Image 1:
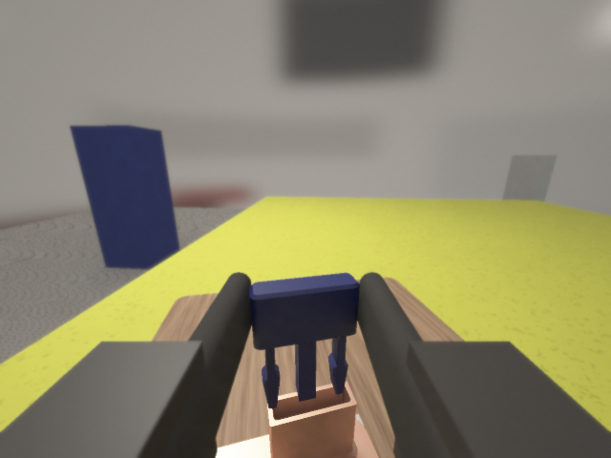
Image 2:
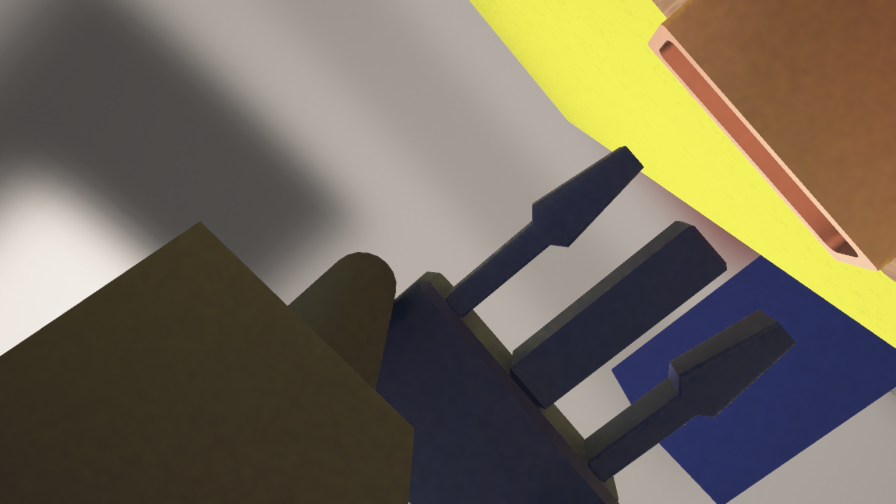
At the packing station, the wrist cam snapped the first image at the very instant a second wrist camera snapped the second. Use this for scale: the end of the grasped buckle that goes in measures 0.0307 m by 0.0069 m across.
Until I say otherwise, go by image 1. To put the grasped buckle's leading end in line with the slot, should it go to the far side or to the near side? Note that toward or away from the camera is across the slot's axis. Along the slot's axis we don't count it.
far side
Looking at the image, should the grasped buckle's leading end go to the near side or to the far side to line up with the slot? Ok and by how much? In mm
5 mm to the far side
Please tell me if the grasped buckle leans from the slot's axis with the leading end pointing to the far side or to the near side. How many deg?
0°
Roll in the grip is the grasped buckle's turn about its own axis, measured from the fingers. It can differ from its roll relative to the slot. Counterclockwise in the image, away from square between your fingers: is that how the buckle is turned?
Yes
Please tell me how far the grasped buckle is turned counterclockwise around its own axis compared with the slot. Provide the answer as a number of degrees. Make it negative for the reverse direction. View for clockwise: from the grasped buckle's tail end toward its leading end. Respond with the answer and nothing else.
-2
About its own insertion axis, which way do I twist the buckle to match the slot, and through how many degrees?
Counterclockwise, through 2 degrees.
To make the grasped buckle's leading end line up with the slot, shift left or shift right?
right
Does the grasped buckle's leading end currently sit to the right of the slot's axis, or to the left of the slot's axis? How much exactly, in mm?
2 mm left
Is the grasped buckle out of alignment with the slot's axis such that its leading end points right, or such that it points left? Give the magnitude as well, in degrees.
0°
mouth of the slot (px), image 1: [311, 401]
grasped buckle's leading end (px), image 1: [305, 392]
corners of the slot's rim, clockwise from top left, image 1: [271, 401], [344, 384], [351, 401], [273, 421]
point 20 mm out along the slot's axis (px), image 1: [312, 361]
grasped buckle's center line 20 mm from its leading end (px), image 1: [305, 347]
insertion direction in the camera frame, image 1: [0.00, 0.96, 0.28]
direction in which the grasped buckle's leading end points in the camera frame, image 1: [0.00, 0.96, 0.28]
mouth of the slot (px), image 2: [754, 149]
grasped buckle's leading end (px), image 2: [703, 241]
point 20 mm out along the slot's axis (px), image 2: [614, 261]
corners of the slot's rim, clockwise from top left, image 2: [668, 37], [862, 259], [832, 251], [657, 51]
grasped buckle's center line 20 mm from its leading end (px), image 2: [562, 352]
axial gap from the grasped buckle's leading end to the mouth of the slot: 11 mm
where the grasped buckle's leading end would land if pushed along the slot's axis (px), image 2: [789, 173]
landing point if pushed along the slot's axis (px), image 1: [305, 414]
